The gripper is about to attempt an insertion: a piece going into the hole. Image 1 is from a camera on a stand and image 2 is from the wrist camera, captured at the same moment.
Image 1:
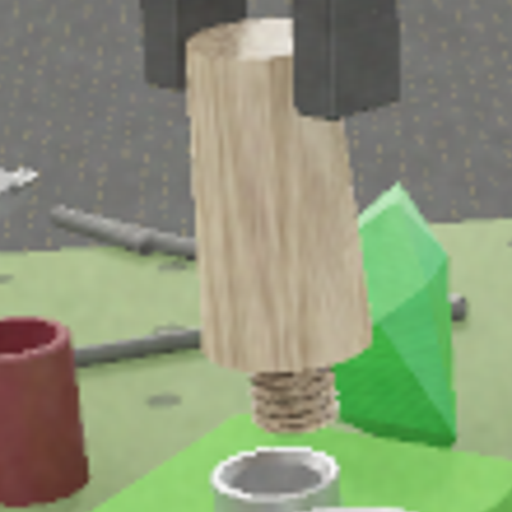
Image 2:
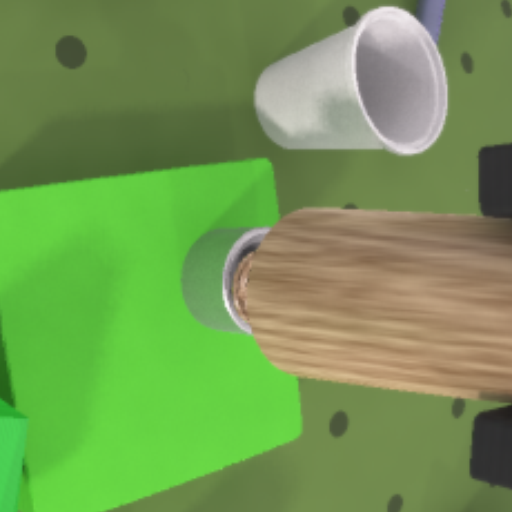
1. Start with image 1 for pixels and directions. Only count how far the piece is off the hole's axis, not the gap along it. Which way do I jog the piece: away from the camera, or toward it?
toward

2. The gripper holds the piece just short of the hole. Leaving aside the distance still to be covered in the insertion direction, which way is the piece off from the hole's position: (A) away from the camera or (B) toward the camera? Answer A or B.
A

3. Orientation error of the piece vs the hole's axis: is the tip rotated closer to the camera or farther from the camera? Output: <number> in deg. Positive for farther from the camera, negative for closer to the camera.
-0.8

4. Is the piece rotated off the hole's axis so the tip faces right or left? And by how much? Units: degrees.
right, 0.9°

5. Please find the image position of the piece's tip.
(295, 419)

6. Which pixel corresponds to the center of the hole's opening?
(275, 472)

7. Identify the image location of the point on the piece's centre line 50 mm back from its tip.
(268, 144)

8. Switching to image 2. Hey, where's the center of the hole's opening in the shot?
(267, 281)

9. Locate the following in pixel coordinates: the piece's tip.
(261, 287)

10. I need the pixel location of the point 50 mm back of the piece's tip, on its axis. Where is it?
(475, 307)

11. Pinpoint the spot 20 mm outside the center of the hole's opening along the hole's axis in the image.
(335, 285)

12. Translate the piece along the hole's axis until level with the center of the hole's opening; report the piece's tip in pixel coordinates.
(239, 286)

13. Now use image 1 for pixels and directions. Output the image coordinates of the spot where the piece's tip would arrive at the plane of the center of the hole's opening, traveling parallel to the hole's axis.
(298, 456)
